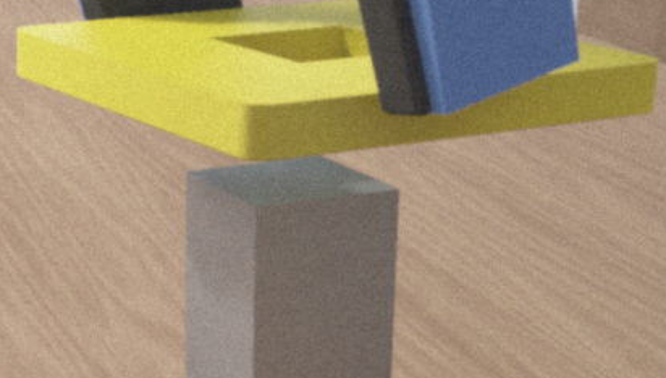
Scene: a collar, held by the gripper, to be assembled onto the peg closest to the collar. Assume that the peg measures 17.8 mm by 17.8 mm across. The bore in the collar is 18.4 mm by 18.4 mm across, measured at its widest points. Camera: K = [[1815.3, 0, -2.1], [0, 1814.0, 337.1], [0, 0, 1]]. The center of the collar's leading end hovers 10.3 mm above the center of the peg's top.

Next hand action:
Roll the collar 6° clockwise, as seen from its tail end. Shift the collar 3 mm left and 1 mm to the far side. Then slide it straight on.
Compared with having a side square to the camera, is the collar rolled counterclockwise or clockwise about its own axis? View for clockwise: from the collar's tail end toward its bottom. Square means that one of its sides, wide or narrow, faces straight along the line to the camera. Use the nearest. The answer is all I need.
counterclockwise
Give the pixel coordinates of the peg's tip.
(289, 180)
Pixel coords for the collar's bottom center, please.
(318, 92)
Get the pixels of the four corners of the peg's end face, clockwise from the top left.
(185, 171), (320, 155), (399, 189), (255, 207)
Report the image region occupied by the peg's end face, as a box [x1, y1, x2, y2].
[185, 155, 399, 207]
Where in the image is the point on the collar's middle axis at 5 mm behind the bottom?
(320, 48)
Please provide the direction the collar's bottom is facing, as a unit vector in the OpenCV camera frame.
[0.01, 0.95, 0.32]
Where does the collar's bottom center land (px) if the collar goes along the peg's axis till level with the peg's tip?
(316, 182)
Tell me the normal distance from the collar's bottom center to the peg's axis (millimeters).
3 mm
